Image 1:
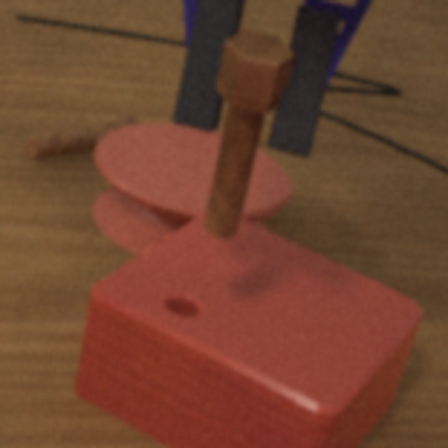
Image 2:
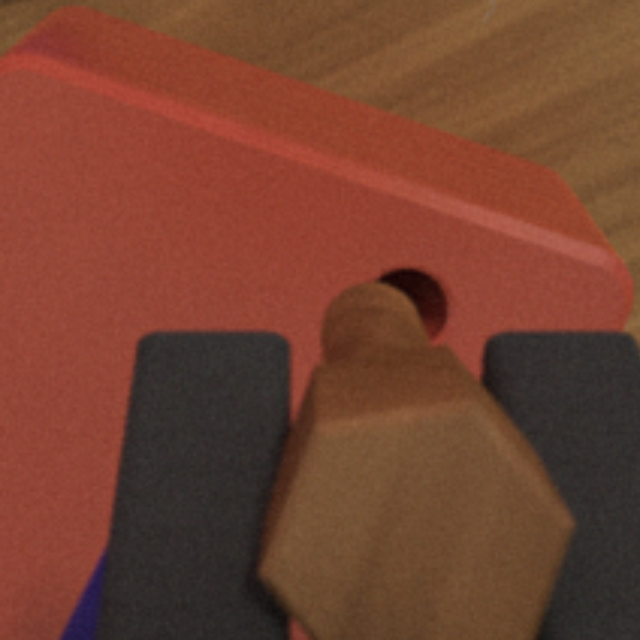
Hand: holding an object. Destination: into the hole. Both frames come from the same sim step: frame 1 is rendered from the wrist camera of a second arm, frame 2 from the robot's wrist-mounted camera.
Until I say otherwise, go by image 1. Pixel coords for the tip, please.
(220,227)

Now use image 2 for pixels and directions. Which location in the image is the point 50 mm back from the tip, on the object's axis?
(416,548)

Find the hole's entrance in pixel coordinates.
(406,312)

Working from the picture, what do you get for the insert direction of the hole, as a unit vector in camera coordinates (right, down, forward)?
[0.00, -0.13, 0.99]

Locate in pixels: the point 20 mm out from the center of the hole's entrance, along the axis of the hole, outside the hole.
(423,393)

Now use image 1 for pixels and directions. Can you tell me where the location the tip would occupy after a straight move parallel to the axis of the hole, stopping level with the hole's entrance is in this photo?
(196,330)

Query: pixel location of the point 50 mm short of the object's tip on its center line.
(259,48)

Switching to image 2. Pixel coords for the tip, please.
(371,333)

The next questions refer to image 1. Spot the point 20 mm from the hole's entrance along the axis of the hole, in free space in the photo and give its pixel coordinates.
(197,239)

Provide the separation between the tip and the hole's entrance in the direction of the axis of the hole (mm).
30.3 mm

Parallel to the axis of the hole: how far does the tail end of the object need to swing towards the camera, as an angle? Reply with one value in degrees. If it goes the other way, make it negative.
-11

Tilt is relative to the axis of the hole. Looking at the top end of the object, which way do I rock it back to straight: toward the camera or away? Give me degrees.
Away from the camera, 11°

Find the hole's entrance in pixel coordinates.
(183,305)

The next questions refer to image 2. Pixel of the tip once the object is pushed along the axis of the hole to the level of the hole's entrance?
(354,221)

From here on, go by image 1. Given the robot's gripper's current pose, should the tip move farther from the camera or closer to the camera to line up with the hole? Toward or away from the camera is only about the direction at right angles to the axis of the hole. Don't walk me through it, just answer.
Farther

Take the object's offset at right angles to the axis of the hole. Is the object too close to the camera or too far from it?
Too close
